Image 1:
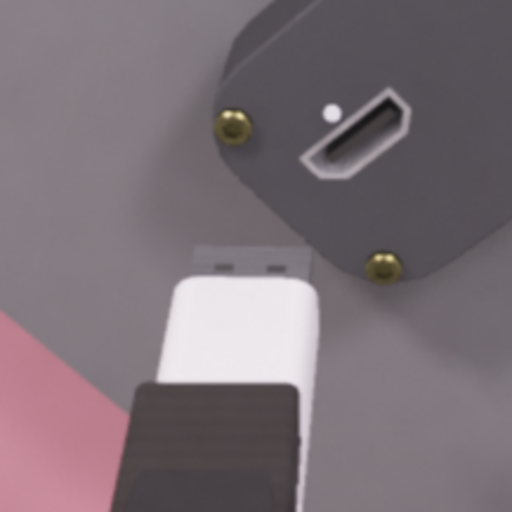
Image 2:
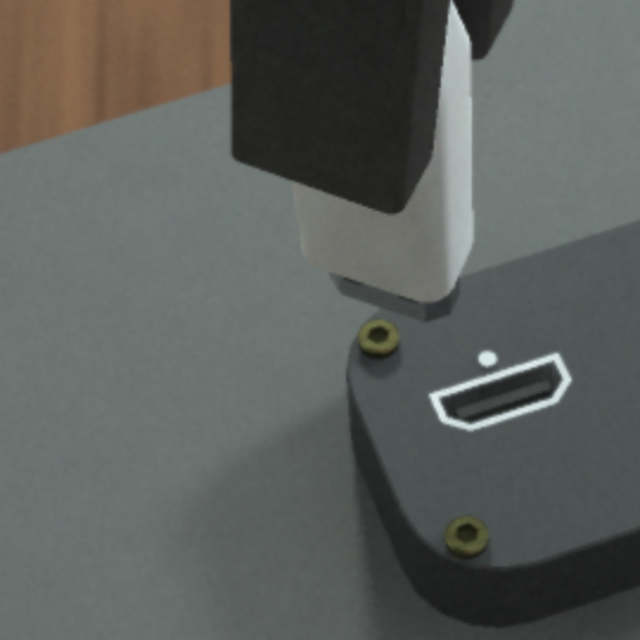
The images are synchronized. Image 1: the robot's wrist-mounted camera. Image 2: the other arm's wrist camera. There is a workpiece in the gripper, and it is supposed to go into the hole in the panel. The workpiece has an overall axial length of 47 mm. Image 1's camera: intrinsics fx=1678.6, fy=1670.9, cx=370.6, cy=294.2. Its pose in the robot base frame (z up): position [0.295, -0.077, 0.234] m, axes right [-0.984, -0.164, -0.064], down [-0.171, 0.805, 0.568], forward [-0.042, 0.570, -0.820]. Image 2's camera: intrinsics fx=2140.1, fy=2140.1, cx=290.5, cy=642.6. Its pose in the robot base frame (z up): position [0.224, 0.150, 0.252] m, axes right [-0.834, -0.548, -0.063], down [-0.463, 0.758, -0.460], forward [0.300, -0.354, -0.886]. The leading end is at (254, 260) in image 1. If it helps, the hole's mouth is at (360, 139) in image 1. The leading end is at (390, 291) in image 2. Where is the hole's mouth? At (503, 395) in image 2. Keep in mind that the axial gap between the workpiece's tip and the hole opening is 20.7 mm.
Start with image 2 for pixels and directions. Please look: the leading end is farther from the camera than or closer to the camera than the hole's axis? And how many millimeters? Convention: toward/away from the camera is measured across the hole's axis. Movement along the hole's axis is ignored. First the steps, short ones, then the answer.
Image 2: leading end at (390, 291), hole at (503, 395)
Image 1: leading end at (254, 260), hole at (360, 139)
Let g be the gap along the axis, d the offset away from image 2's camera, and s the offset to the right in image 2
s ≈ -12.4 mm
In image 2 it looks 10.5 mm out along the axis: 0.56 g + 0.83 d + 0.04 s = 10.5
In image 1 it looks 16.0 mm out along the axis: 0.5 g - 0.76 d - 0.42 s = 16.0
Solving: g = 20.6 mm, d = -0.6 mm
So: closer, 0.6 mm
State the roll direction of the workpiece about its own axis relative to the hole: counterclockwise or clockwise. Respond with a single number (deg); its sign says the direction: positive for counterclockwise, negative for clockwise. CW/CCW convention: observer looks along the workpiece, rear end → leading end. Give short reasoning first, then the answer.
Across its leading end, its midline runs from (330, 271) to (452, 312)
Matched to the hole, that would run from (328, 313) to (452, 270)
So it's rolled about 43° clockwise
So: -43
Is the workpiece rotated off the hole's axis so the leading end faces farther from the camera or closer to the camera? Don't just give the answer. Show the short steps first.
If it were straight, the workpiece would be seen about 37° from end-on
It's seen about 31° from end-on
Its rear end leans 37 - 31 = 6° closer to the camera, so its leading end points farther from the camera
So: farther
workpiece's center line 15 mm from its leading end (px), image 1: (242, 344)
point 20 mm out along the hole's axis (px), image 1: (348, 222)
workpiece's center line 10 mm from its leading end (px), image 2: (386, 241)
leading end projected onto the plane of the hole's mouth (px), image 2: (394, 401)
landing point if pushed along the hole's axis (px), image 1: (273, 172)
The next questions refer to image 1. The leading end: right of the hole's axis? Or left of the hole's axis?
left
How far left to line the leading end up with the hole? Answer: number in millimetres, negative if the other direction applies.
-10.2
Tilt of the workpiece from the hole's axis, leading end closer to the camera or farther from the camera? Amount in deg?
closer, 6°
